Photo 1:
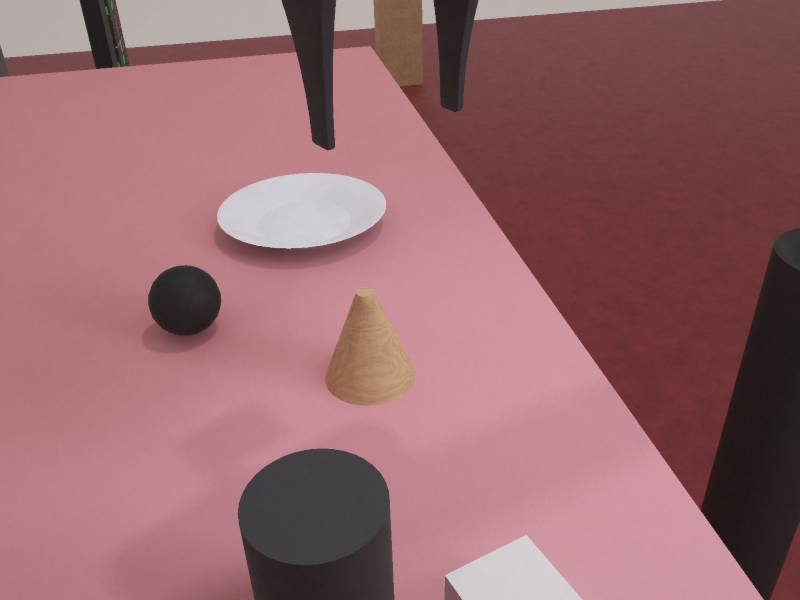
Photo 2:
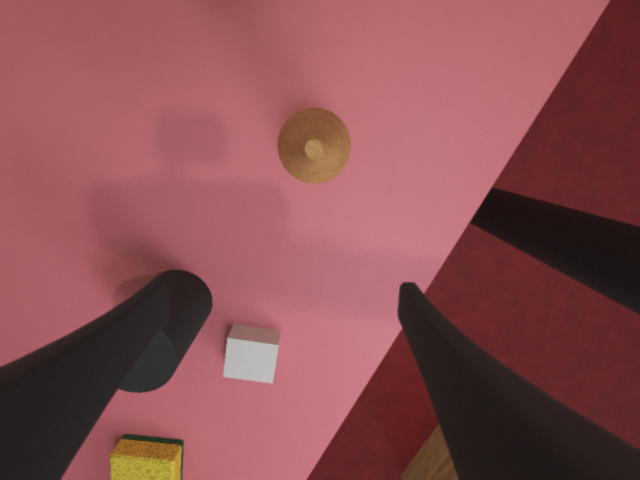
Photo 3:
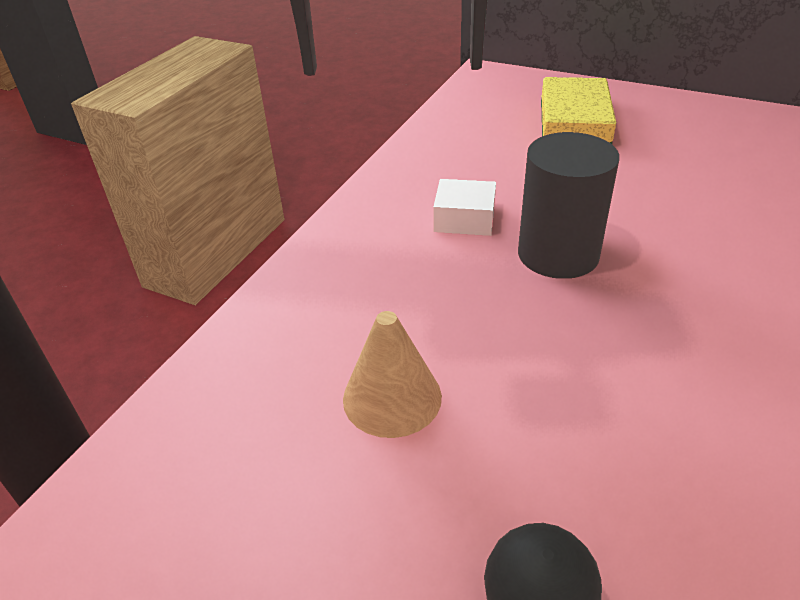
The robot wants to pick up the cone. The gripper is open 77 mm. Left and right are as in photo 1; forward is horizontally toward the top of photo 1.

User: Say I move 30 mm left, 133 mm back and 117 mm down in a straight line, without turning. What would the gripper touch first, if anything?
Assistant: The cylinder
